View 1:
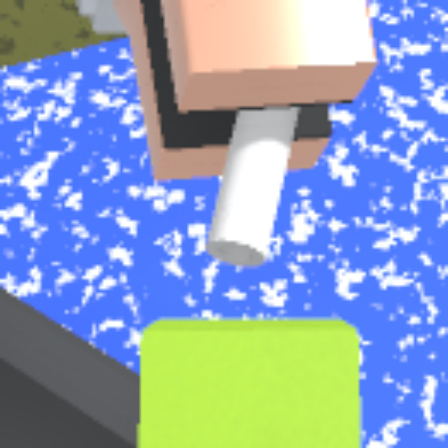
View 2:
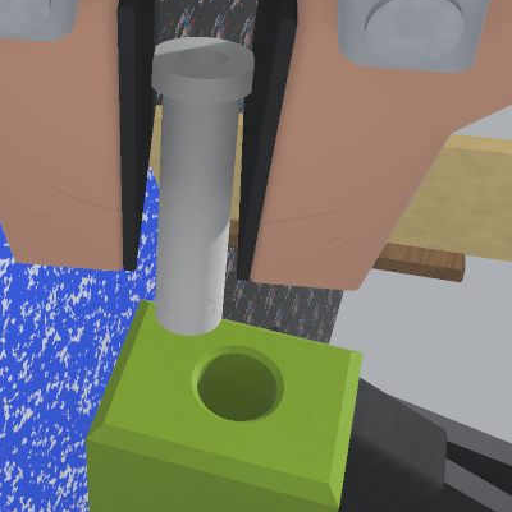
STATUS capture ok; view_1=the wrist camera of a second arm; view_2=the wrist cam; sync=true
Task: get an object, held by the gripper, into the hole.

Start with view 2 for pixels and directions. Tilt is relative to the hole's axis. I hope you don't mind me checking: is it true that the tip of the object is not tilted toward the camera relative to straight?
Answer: No
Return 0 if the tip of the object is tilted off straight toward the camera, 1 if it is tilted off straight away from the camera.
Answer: 0
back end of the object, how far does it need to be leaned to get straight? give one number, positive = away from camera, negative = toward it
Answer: -12°
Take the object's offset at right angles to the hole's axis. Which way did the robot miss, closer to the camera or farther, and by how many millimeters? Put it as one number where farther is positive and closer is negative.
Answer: -1.2 mm
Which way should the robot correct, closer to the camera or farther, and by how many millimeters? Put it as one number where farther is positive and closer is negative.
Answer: +1.2 mm
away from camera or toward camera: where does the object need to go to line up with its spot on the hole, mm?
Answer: away from camera, 1.2 mm
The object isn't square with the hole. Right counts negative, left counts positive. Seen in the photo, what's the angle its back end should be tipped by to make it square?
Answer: -2°
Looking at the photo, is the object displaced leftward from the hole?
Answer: Yes
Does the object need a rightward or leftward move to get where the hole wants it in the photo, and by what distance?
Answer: Rightward, 5.4 mm
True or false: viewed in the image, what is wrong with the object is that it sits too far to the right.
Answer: False
